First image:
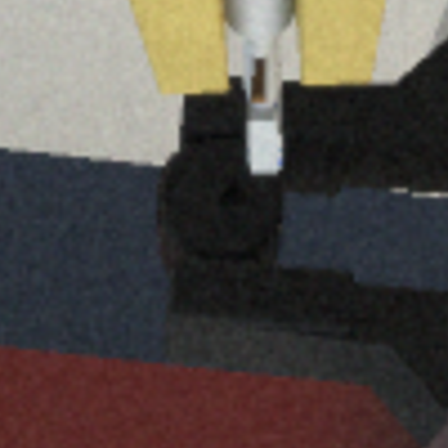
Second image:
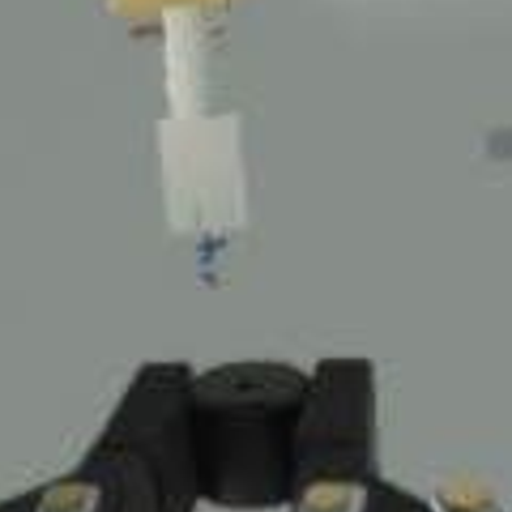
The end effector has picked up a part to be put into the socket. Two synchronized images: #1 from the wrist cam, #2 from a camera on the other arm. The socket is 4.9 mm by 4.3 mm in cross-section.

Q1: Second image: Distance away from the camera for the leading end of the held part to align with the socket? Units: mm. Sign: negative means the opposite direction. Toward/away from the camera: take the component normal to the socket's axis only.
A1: 2.9
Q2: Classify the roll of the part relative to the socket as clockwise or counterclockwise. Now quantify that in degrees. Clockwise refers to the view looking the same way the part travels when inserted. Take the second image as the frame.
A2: Unclear from this view: somewhere between 11 deg clockwise and 24 deg counterclockwise. I'd look again from closer, or from another side.
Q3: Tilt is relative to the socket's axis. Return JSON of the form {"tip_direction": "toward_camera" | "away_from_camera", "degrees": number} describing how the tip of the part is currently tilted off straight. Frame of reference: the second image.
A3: {"tip_direction": "toward_camera", "degrees": 4}
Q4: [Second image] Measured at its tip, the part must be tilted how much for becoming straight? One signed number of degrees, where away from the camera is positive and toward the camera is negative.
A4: +4°
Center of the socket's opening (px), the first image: (236, 194)
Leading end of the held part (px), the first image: (266, 160)
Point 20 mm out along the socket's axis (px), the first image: (240, 128)
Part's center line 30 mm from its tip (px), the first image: (261, 49)
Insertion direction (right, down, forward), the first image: [0.02, 0.37, 0.93]
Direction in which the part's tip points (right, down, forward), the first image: [0.08, 0.35, 0.93]
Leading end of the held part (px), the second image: (214, 286)
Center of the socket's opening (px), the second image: (245, 386)
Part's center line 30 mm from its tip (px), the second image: (192, 55)
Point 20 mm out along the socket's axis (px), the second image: (232, 247)
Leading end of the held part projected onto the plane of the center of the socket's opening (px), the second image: (226, 396)
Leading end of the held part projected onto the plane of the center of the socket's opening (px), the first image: (261, 210)
